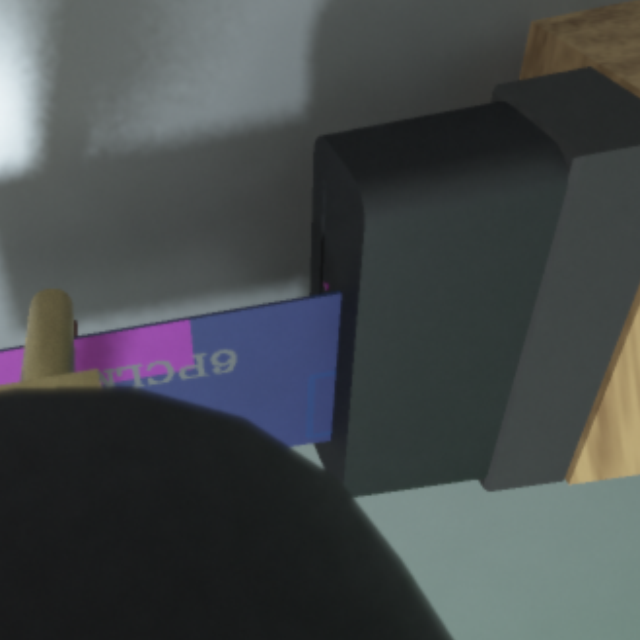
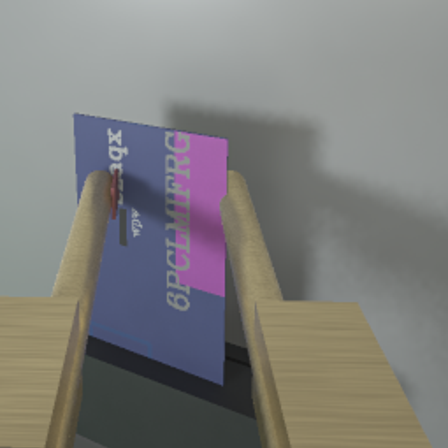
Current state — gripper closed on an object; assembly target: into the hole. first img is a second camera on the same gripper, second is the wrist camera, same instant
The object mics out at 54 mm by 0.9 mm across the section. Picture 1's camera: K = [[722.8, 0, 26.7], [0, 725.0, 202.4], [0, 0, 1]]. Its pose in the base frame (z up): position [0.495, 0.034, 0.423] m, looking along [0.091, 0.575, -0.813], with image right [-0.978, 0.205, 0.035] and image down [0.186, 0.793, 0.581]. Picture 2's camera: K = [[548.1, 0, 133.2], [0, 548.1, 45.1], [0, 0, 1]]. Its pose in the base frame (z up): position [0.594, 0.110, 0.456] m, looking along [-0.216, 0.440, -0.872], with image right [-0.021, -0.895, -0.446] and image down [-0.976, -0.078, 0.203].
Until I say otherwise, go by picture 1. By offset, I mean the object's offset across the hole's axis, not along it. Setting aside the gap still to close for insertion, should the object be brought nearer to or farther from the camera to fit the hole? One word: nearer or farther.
nearer

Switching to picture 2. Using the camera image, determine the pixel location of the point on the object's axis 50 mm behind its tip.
[147, 227]

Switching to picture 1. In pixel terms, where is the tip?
[335, 372]

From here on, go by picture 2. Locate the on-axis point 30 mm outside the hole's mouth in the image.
[218, 279]

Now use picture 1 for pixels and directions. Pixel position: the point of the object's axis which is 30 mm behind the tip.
[210, 392]

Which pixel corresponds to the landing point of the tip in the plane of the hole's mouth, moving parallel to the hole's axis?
[336, 372]

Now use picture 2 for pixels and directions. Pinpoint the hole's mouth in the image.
[217, 354]

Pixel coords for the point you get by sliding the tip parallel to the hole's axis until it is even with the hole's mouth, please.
[149, 357]

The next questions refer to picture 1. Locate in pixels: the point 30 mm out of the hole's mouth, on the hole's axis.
[194, 298]

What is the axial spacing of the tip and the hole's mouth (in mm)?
0.2 mm

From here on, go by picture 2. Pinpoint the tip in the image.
[149, 357]

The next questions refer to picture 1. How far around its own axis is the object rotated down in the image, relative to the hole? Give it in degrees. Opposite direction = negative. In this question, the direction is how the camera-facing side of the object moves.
1

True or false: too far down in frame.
True

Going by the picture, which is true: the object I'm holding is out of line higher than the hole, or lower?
lower

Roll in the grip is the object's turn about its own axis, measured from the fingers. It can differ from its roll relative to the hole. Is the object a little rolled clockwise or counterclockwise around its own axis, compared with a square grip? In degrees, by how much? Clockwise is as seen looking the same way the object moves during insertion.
clockwise, 25 deg

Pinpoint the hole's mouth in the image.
[321, 275]

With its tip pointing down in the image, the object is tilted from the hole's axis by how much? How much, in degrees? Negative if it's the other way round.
0
